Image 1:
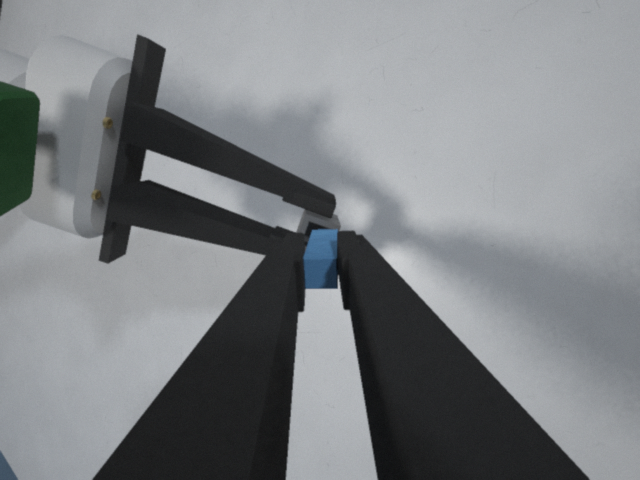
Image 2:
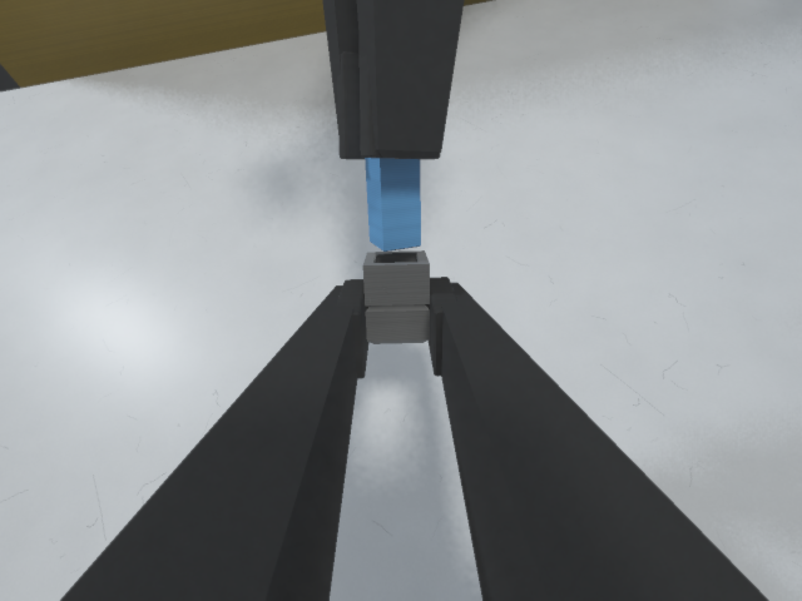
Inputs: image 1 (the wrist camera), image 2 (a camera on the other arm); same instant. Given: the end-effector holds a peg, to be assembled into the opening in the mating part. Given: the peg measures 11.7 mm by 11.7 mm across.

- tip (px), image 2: (394, 244)

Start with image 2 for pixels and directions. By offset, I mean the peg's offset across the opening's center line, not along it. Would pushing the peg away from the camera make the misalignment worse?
Yes

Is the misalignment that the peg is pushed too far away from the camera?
Yes
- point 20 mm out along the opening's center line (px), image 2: (394, 186)
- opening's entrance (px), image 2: (396, 257)
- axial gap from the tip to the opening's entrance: 3 mm
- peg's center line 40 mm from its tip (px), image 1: (320, 274)
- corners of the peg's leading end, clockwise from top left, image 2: (369, 242), (404, 237), (420, 246), (383, 252)
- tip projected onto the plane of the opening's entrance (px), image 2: (394, 254)
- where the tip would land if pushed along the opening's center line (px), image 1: (325, 239)

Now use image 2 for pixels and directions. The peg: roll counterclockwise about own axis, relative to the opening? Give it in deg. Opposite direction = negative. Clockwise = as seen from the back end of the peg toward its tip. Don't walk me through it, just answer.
23
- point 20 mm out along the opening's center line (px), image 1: (317, 251)

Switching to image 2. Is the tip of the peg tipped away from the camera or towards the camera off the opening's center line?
away
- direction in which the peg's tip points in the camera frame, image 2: [0.03, 0.92, 0.39]

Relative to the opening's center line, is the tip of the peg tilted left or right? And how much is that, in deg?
0°

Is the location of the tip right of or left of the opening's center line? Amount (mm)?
0 mm
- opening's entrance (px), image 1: (316, 237)
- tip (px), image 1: (325, 241)
